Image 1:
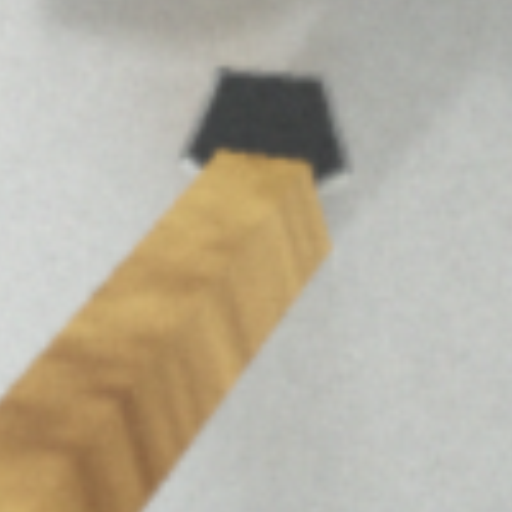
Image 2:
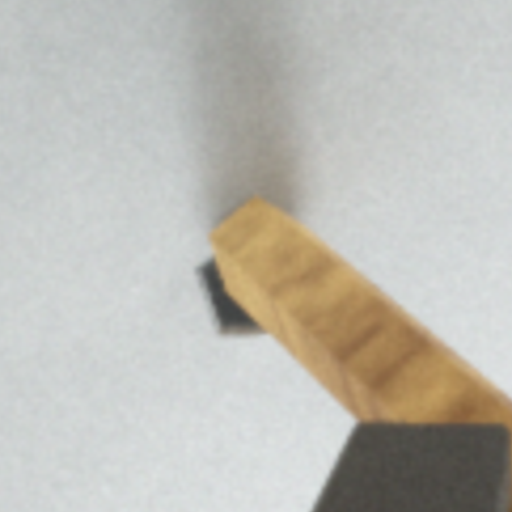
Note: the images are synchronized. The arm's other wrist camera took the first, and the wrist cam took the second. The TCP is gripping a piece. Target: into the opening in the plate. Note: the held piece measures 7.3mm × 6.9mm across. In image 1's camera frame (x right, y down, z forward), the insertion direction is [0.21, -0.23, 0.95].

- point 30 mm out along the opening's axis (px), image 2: (283, 425)
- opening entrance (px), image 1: (267, 143)
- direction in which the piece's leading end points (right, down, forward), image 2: [-0.41, -0.15, 0.90]
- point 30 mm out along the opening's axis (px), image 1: (241, 364)
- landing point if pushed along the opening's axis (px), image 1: (264, 207)
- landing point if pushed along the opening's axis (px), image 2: (254, 241)
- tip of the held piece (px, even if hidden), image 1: (263, 212)
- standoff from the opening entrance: 0.8 mm
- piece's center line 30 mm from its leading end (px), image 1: (83, 438)
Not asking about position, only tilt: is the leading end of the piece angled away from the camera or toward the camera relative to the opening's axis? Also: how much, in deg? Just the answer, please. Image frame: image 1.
toward, 2°
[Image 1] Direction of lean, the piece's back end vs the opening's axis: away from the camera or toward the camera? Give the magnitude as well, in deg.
away, 2°
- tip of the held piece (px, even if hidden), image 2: (254, 244)
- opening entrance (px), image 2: (254, 285)
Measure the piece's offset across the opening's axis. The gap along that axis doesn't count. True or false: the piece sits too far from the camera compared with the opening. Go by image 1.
True
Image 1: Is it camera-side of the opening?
No.
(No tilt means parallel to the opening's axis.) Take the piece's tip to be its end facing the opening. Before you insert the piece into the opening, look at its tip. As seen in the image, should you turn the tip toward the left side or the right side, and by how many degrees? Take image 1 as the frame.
The left side, 12 degrees
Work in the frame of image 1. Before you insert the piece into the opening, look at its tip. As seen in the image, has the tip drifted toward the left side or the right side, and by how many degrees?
The right side, 12 degrees
